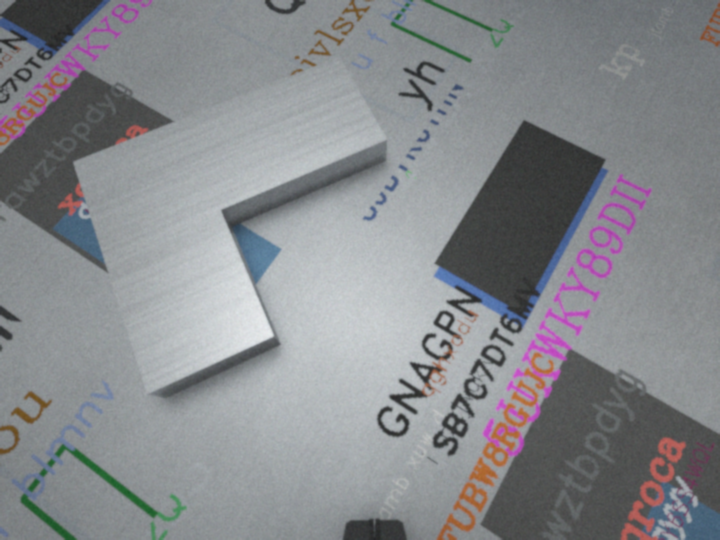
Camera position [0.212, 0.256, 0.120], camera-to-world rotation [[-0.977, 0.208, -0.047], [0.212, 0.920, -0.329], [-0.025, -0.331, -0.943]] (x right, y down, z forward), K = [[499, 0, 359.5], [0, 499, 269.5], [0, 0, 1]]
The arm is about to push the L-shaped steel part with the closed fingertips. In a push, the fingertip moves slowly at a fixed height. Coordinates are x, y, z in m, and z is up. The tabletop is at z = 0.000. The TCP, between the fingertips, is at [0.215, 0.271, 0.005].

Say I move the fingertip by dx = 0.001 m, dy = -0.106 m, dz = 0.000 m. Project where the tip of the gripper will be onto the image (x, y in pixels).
[287, 109]

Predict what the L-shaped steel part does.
It slides, and turns counterclockwise by about 30° (seen from above).
